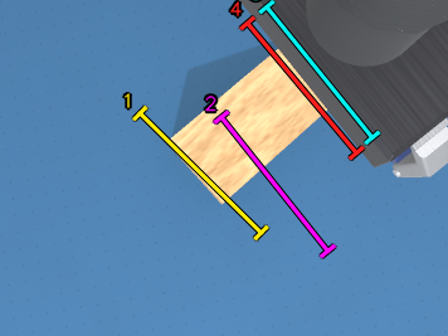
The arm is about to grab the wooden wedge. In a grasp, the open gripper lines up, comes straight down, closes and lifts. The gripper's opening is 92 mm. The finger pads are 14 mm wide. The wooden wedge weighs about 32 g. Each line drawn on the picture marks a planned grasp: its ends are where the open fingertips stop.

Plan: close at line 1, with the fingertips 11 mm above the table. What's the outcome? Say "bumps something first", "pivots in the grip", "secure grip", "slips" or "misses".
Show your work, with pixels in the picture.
Open fingertips: [140, 113] and [261, 232]
Way in: clear.
The fingers overlap it by 15 mm from their tips.
Width at the pads: 43 mm
Once gripped, the pads press on it head-on.
Weight: about 32 g
Center of mass: [238, 135], 29 mm horizontally from the middle of where it's gripped
The pads can hold that.
Answer: secure grip
